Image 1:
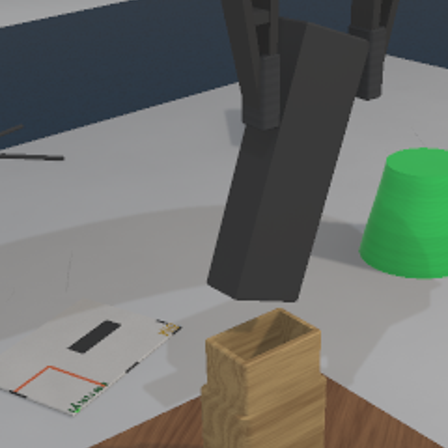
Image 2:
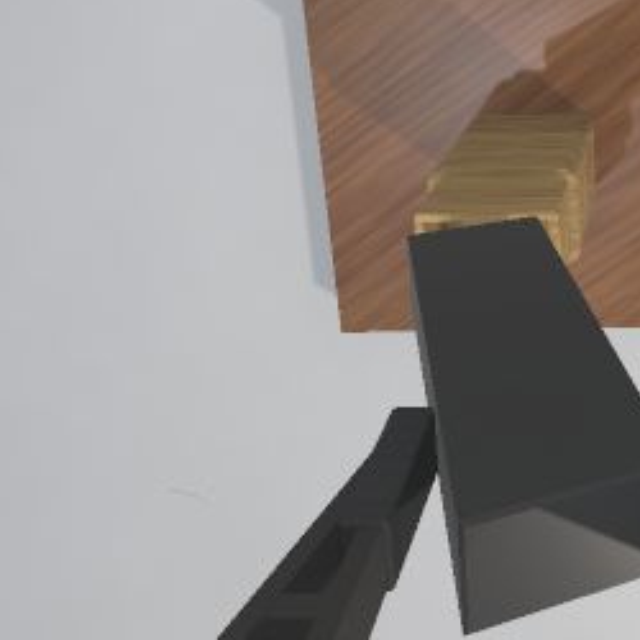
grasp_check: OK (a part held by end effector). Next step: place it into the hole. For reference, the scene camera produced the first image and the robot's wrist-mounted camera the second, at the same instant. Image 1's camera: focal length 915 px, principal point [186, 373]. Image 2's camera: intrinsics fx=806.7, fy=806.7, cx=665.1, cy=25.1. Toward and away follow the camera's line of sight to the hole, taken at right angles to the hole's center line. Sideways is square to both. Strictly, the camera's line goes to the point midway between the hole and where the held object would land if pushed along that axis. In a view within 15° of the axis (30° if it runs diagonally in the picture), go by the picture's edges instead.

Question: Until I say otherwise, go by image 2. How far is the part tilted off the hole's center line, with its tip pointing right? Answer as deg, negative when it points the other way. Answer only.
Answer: -18.3
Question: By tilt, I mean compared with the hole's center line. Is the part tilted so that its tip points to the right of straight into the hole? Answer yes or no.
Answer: no
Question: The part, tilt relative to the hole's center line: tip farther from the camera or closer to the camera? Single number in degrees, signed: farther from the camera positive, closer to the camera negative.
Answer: 11.7
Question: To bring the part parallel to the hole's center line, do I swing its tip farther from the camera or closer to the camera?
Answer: closer
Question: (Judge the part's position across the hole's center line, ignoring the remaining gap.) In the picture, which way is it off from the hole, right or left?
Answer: left
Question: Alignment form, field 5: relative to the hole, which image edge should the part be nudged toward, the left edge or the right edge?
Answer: Right edge
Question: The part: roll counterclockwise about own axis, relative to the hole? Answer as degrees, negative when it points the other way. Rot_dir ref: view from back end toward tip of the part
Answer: -1.3
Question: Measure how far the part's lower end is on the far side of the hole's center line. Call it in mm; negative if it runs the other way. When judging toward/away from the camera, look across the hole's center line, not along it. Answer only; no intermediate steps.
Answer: -5
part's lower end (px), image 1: [251, 294]
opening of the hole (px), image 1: [263, 334]
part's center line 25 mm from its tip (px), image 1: [274, 207]
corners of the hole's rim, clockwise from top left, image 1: [212, 339], [279, 310], [313, 330], [245, 361]
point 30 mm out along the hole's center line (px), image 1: [262, 238]
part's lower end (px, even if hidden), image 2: [474, 257]
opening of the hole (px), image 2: [487, 255]
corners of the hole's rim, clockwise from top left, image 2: [422, 222], [548, 220], [552, 287], [428, 290]
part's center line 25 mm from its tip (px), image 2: [498, 324]
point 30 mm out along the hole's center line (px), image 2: [447, 344]
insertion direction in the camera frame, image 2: [0.00, -0.21, 0.98]
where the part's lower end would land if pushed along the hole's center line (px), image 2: [487, 230]
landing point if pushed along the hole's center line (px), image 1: [252, 327]
